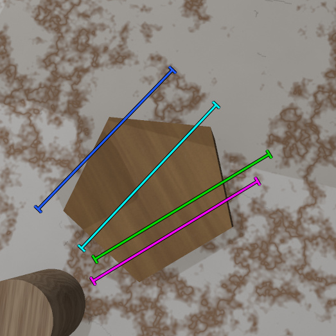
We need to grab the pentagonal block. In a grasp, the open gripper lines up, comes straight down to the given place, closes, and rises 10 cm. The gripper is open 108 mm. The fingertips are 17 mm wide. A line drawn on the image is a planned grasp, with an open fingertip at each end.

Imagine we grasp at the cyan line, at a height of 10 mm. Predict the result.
It's held firmly, and lifts cleanly.
